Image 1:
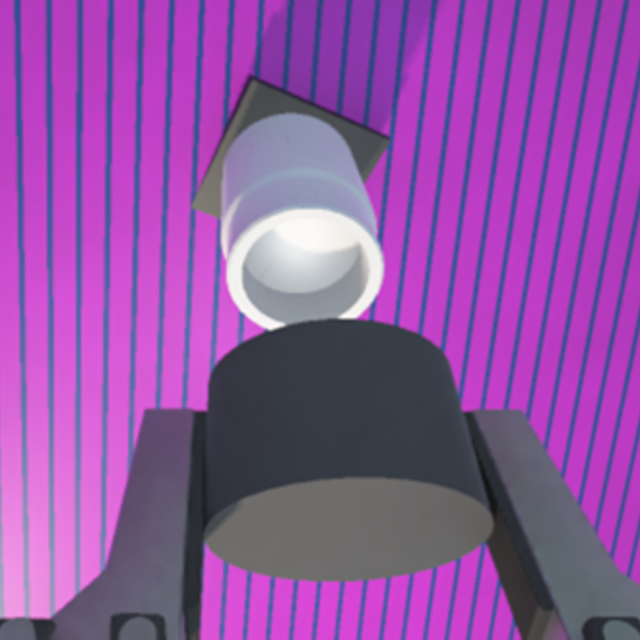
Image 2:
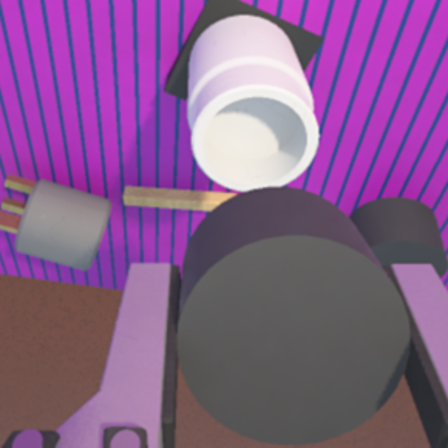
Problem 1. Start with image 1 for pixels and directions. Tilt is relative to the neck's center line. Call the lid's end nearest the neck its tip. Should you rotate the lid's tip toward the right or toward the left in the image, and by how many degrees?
Toward the left, 3°
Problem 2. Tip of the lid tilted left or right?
Right
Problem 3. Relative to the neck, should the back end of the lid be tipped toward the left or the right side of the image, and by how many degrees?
Toward the right side, 3 degrees
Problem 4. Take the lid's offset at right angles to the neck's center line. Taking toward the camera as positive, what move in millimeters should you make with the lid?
-7.1 mm
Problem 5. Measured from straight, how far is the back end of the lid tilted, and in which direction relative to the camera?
17°, away from the camera
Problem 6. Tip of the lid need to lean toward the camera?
No
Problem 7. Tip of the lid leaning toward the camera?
Yes
